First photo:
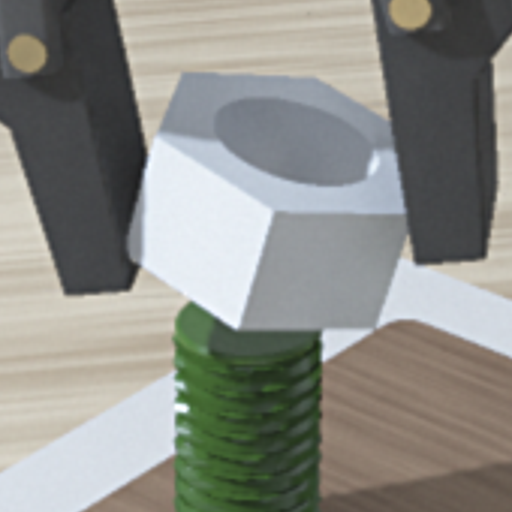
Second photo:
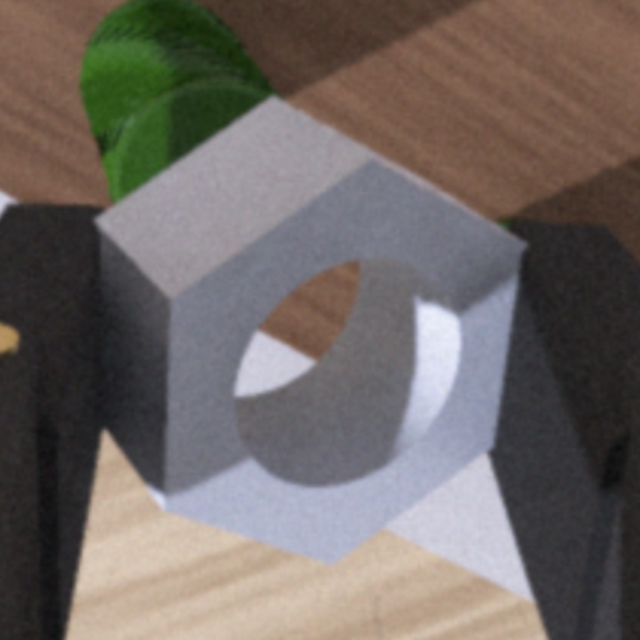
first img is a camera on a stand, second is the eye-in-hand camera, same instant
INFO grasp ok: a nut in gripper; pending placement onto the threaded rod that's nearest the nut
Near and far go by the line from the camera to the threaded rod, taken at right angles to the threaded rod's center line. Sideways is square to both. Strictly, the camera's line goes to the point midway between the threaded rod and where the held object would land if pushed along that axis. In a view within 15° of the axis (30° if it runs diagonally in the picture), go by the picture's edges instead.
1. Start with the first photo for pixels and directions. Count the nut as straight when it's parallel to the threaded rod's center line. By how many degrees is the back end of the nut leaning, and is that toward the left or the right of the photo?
14°, toward the right.

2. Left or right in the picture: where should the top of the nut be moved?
Left

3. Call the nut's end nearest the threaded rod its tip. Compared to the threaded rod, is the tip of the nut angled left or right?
Left.

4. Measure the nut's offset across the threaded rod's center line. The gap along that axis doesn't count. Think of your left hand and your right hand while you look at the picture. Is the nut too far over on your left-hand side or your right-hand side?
It's too far over on the right-hand side.

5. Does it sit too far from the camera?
No.

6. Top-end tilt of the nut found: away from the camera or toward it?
The top end is tilted 2° toward the camera.

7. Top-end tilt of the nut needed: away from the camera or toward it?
The top end needs tilting 2° away from the camera.

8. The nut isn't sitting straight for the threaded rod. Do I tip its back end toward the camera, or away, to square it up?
Away
